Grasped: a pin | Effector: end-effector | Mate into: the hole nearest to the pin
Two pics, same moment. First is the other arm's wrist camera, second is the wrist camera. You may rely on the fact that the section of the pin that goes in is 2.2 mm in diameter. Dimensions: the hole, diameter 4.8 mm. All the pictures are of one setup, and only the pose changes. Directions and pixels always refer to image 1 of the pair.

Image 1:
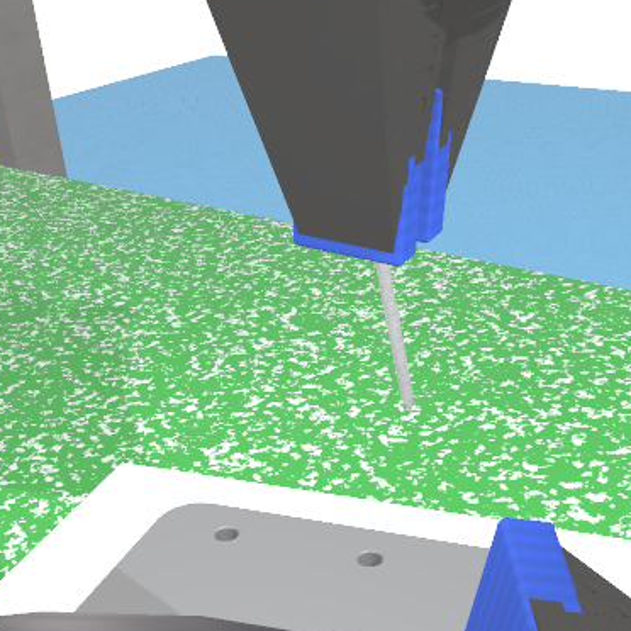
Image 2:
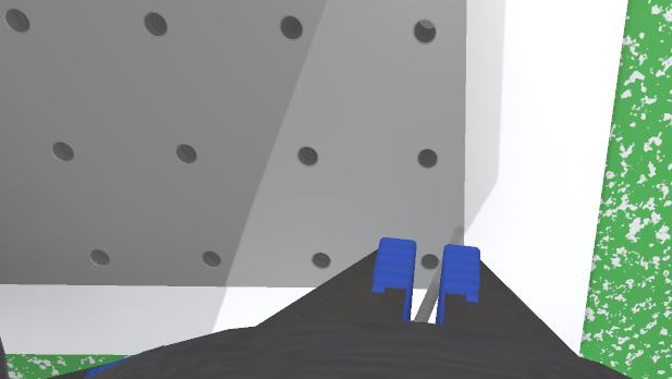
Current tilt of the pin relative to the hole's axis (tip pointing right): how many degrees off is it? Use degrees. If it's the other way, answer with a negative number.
8.8
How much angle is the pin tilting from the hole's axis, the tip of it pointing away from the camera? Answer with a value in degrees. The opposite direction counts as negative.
5.4
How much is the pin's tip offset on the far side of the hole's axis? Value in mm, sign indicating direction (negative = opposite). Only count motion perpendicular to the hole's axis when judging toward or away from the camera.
7
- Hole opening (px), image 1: (370, 558)

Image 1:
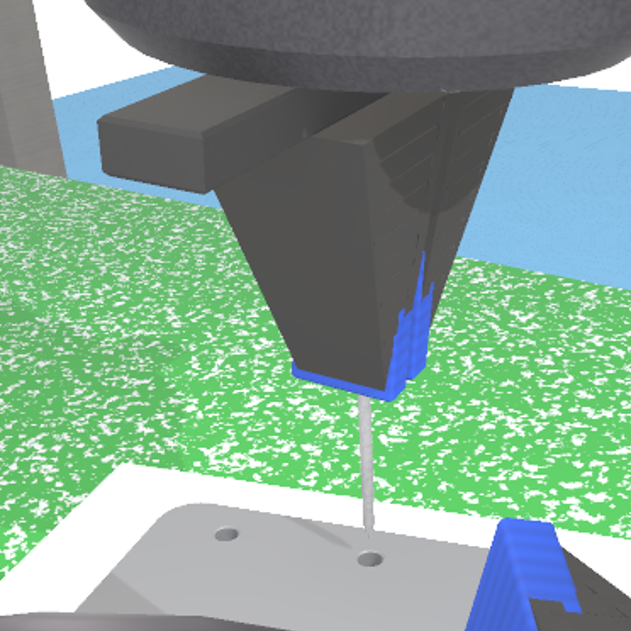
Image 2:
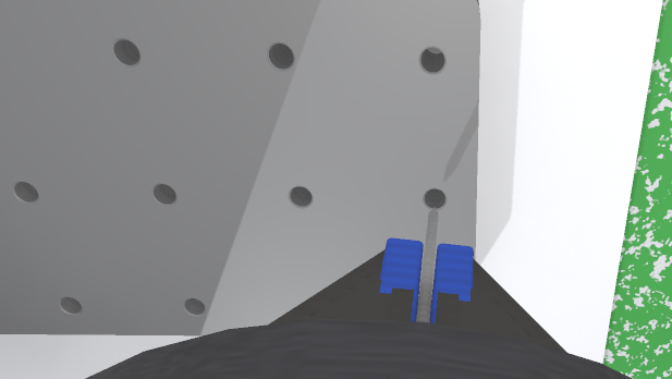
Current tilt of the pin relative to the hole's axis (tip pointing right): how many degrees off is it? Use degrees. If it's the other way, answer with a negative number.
0.0
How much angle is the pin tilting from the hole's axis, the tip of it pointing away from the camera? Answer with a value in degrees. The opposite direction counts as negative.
0.0
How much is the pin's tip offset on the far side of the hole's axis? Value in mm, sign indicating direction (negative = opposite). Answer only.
0
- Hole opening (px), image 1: (370, 558)

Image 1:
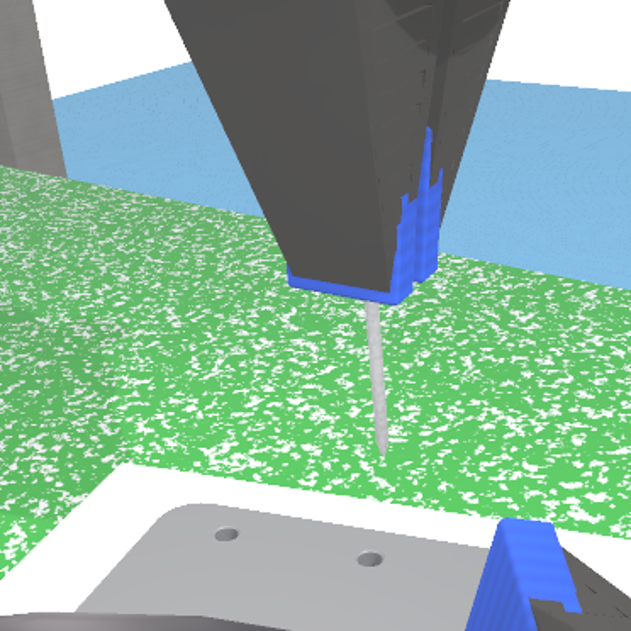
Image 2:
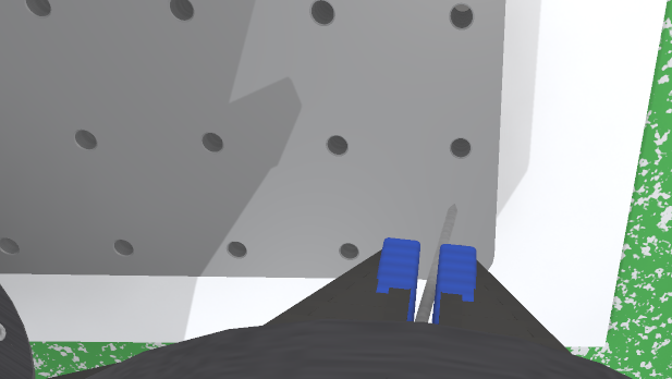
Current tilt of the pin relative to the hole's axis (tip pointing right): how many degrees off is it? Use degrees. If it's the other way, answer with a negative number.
2.5
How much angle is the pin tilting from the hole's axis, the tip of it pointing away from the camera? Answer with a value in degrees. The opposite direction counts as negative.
5.6
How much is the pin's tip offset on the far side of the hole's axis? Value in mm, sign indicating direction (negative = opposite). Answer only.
-2
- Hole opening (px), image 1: (370, 558)

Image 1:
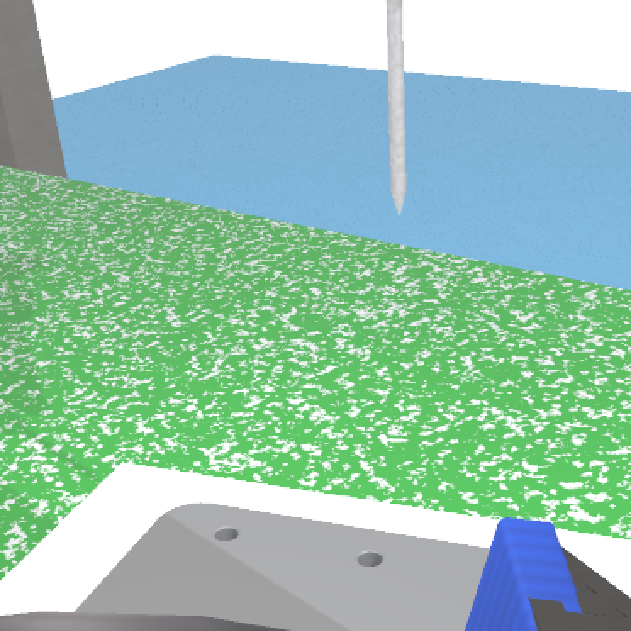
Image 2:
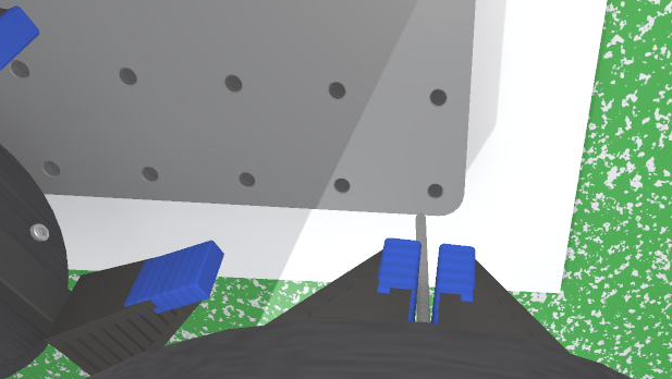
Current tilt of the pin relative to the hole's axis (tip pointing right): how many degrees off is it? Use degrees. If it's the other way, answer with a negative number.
0.5
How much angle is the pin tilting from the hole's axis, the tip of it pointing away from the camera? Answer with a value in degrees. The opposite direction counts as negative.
-4.5
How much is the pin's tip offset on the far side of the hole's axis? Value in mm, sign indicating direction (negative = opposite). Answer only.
-4
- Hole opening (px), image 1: (370, 558)

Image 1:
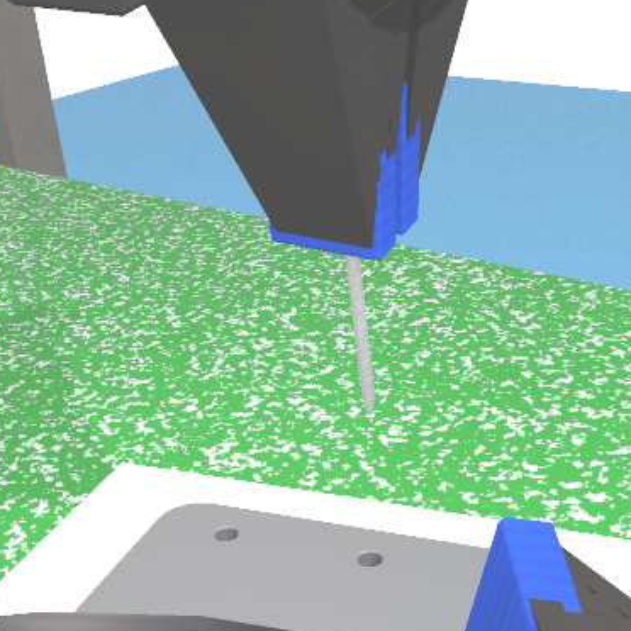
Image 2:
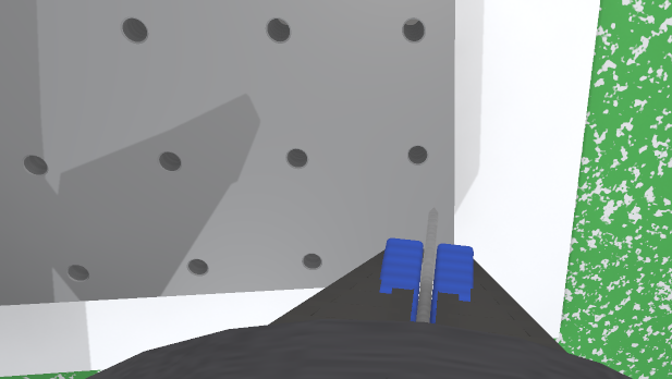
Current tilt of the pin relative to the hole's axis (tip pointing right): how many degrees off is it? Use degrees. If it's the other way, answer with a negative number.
4.0
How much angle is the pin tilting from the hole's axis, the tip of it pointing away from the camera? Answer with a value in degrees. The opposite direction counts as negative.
6.2
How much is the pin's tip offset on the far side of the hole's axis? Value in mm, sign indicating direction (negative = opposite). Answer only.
1
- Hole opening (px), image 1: (370, 558)

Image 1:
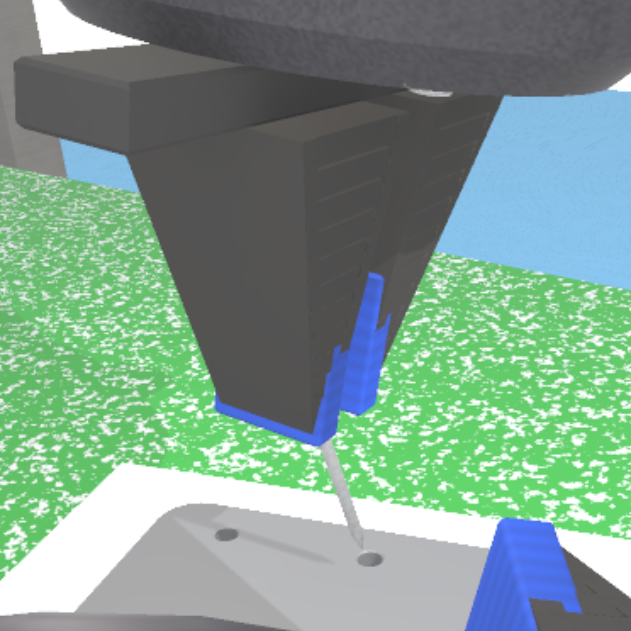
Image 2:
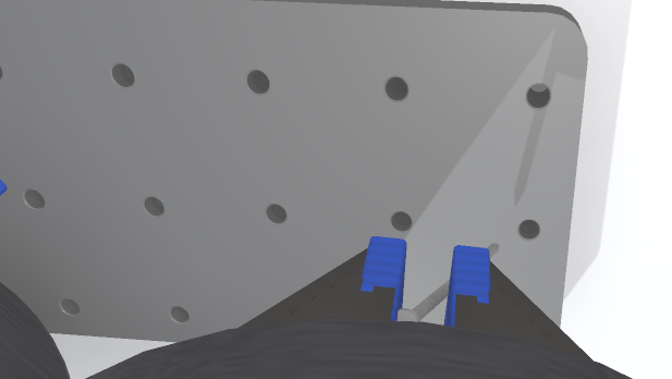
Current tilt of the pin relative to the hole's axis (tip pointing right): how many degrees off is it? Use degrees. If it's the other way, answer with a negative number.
12.4
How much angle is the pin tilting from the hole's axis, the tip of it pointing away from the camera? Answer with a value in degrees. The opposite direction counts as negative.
9.5
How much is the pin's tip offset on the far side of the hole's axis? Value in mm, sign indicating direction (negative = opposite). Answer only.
-6
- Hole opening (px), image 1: (370, 558)
